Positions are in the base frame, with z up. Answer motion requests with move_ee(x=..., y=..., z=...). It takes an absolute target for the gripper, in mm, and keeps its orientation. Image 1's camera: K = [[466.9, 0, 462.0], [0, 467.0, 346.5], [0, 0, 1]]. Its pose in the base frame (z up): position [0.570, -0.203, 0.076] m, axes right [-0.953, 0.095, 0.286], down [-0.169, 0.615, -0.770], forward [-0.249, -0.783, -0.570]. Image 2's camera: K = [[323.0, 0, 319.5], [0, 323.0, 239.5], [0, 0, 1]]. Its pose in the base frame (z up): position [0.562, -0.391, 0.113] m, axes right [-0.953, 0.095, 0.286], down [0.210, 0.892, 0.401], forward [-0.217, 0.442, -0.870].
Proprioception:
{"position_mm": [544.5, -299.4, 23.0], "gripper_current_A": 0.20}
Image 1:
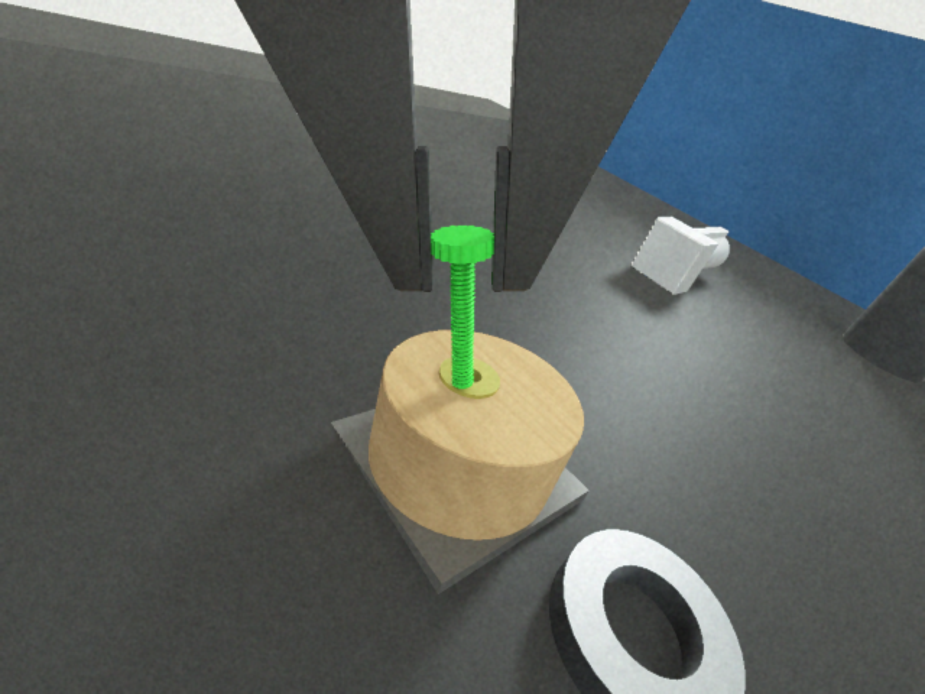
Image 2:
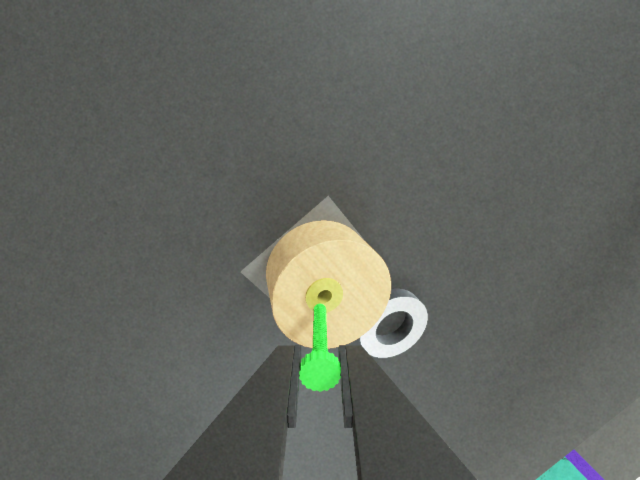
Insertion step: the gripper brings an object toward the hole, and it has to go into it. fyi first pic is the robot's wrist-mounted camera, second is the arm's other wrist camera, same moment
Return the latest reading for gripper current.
0.20 A

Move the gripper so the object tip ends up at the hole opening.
move_ee(x=541.3, y=-304.7, z=22.0)

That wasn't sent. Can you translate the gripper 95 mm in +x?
move_ee(x=639.5, y=-299.4, z=23.0)
